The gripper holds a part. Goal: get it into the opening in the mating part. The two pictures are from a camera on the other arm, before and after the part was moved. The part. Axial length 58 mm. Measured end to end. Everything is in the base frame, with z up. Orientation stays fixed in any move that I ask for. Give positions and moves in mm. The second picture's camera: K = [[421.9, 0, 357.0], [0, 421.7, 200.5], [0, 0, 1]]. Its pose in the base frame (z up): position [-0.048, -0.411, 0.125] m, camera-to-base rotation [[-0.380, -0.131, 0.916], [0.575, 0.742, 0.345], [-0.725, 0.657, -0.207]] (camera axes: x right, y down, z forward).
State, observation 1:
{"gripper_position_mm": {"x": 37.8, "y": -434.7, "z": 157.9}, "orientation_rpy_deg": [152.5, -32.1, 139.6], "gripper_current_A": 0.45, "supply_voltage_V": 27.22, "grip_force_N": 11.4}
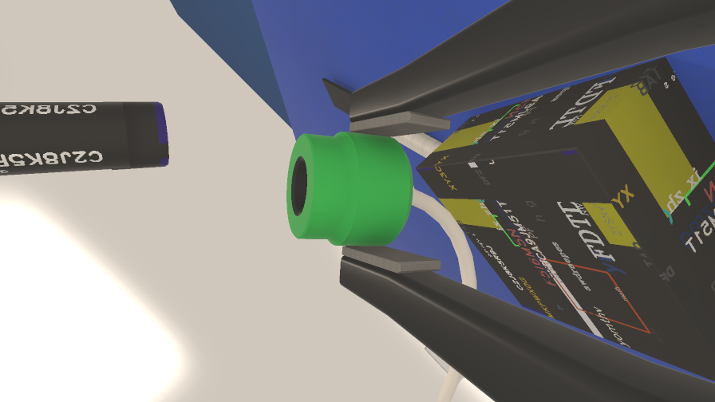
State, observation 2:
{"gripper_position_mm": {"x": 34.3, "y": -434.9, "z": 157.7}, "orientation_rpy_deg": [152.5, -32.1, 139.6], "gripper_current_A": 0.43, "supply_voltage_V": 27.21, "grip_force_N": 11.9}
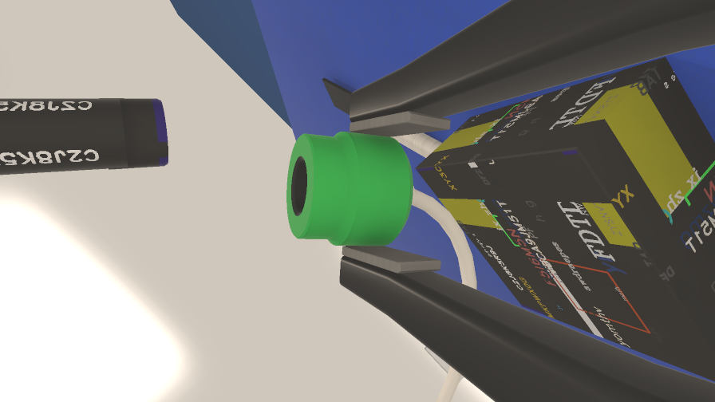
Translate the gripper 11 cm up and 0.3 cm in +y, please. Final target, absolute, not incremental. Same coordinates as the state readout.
{"x": 34.3, "y": -431.9, "z": 267.7}
